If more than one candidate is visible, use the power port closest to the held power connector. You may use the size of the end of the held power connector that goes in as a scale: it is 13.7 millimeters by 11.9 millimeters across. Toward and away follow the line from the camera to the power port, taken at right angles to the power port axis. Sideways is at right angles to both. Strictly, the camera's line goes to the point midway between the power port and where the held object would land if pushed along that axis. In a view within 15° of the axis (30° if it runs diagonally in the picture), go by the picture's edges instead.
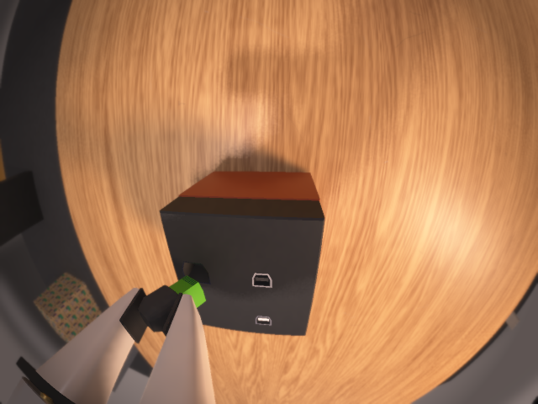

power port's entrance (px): (195, 272)
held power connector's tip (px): (195, 287)
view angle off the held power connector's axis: 66°
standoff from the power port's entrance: 6 mm
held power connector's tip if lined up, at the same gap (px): (190, 279)
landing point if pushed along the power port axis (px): (199, 280)
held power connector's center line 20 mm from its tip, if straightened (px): (179, 314)
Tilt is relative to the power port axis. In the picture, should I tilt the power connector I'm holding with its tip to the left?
Yes
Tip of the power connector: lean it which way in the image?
Left
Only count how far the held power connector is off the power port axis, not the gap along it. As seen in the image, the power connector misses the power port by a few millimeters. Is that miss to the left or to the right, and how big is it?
To the right, 4 mm
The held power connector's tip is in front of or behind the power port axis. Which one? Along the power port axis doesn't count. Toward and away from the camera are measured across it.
behind
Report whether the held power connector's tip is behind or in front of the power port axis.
behind
